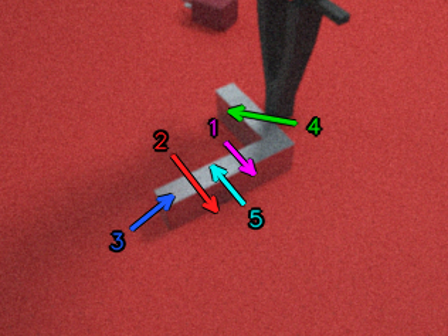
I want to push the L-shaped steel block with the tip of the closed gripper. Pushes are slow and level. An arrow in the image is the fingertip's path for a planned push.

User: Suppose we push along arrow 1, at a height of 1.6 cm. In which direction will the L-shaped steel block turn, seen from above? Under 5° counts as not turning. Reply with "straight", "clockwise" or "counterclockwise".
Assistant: straight
